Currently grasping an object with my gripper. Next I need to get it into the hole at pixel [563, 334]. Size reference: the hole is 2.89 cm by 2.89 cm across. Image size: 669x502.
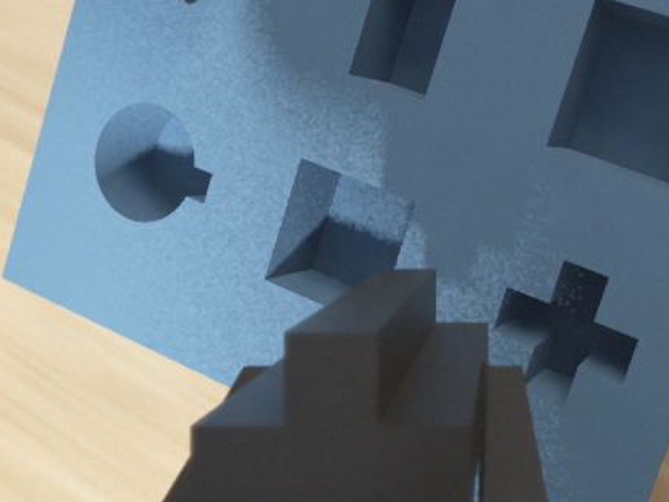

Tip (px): (409, 348)
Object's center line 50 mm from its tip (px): (361, 423)
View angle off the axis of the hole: 17 deg
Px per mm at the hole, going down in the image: 4.9
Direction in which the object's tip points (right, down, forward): [0.00, 0.01, 1.00]
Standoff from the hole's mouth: 27.3 mm
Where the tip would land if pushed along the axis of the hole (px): (461, 322)
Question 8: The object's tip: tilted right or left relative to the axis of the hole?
Left
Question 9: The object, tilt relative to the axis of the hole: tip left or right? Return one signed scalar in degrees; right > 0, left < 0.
-17
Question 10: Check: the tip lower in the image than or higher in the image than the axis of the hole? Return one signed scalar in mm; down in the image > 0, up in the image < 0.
-1.4
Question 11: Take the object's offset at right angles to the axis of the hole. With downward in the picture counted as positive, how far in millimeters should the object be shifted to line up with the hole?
+1.4 mm
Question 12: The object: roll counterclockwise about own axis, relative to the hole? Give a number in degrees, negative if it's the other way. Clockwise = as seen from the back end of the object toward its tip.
19
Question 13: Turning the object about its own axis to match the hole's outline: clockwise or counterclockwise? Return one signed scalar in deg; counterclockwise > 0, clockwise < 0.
-19
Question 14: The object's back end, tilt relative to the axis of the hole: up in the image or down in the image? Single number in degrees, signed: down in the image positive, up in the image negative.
-1
